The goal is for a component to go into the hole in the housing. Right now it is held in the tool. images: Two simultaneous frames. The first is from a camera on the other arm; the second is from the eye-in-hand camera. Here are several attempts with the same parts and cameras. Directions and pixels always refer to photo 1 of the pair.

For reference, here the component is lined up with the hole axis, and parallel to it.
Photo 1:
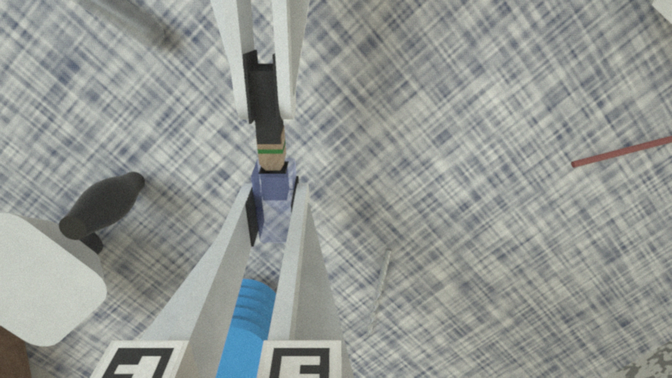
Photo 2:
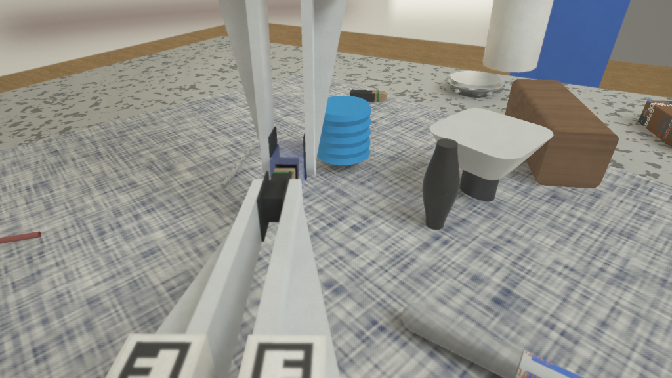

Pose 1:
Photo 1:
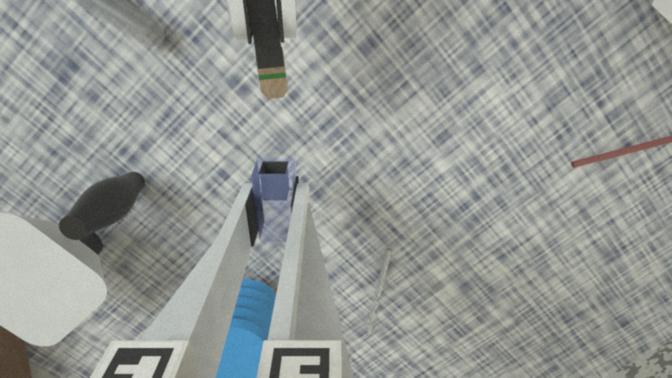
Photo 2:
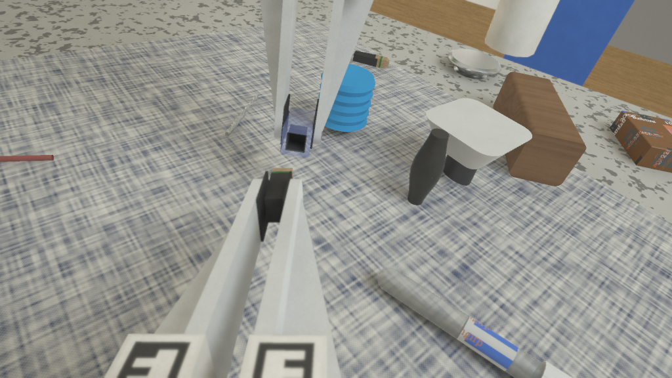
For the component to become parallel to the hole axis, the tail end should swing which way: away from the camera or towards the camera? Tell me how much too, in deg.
away, 8 degrees

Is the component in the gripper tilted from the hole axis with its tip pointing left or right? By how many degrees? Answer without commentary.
right, 3 degrees

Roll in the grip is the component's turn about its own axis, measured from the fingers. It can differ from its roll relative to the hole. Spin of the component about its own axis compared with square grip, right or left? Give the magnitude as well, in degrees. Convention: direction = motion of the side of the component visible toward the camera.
0 degrees
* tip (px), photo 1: [275, 94]
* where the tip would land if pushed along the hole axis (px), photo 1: [281, 162]

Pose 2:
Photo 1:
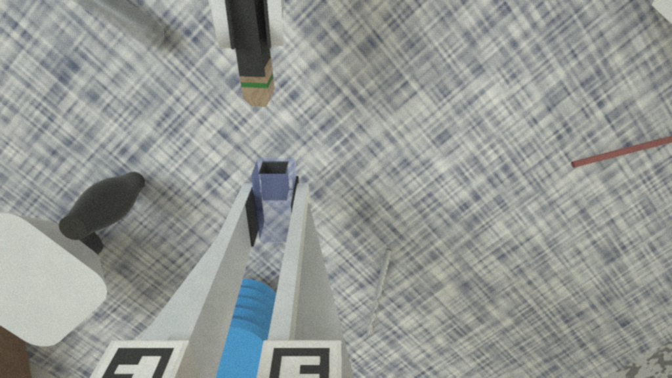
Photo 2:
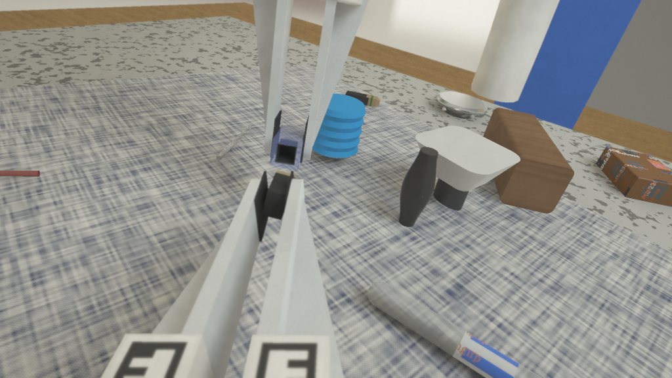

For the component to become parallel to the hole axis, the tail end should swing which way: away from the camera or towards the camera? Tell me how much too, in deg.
away, 7 degrees

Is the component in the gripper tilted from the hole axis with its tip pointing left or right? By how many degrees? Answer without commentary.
right, 2 degrees

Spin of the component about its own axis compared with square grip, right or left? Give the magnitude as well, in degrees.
left, 15 degrees
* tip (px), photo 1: [260, 103]
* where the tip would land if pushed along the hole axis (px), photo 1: [267, 162]

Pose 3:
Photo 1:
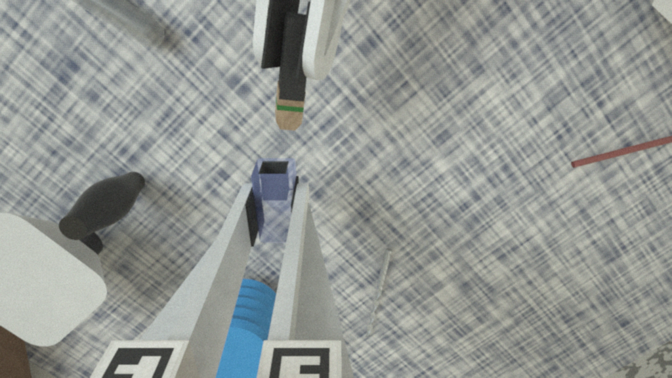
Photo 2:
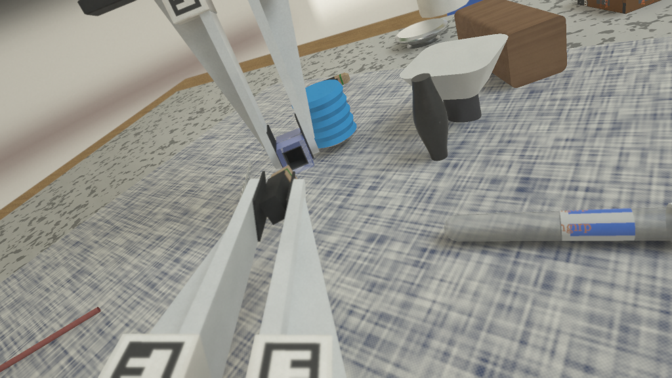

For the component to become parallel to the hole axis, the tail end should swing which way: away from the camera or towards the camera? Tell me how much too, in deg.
away, 2 degrees

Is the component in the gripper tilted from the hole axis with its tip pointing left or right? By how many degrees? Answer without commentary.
left, 9 degrees

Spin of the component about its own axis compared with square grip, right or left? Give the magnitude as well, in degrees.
right, 31 degrees
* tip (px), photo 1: [287, 126]
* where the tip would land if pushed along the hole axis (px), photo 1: [289, 165]

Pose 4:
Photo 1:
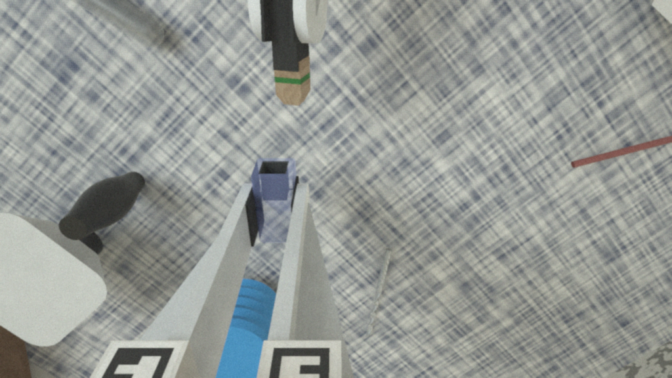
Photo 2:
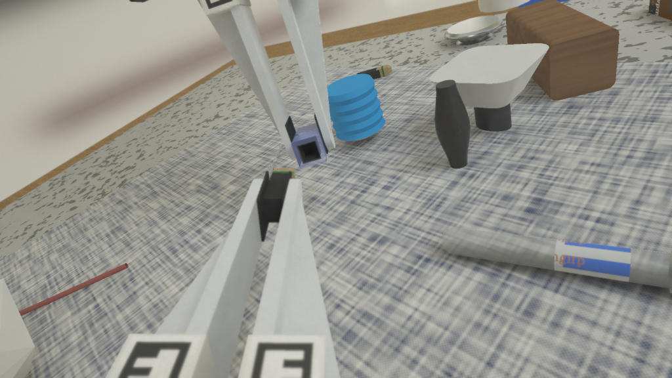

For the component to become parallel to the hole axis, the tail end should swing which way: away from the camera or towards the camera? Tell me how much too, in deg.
towards, 1 degree

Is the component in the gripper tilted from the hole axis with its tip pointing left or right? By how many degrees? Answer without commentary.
0 degrees

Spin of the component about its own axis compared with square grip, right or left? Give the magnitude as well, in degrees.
0 degrees
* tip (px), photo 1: [294, 102]
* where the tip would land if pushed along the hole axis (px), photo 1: [298, 167]

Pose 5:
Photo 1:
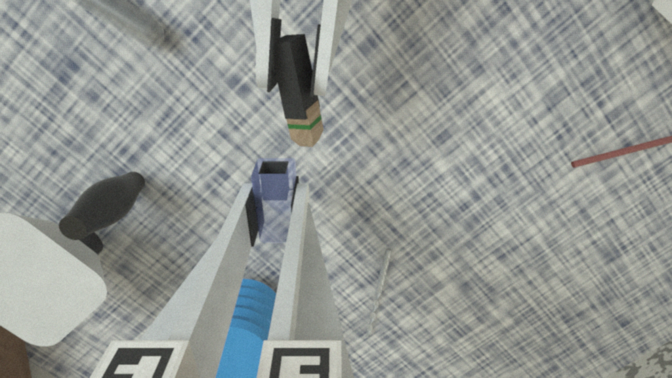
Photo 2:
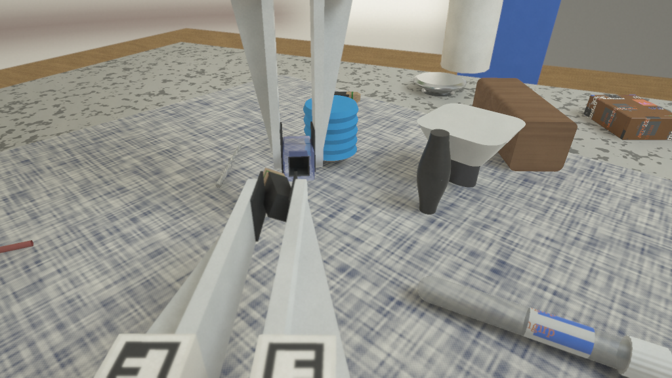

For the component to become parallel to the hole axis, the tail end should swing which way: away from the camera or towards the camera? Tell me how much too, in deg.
0 degrees

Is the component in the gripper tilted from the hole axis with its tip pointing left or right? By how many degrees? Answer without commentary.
right, 9 degrees

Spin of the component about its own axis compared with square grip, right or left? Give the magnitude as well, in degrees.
left, 24 degrees
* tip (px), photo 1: [309, 143]
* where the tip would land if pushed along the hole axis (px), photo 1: [310, 165]
